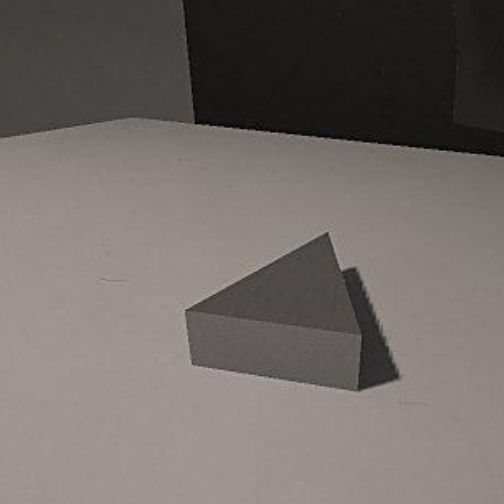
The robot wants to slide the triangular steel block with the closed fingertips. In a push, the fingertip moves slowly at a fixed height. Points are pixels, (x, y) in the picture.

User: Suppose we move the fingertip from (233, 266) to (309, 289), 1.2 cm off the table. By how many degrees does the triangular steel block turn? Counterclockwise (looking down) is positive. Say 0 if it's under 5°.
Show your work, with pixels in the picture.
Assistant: In the picture, it goes mostly right.
The center of mass is at (294, 309).
The push's line passes above the center of mass.
Pushing right, above the center of mass, turns it clockwise.
Answer: -31
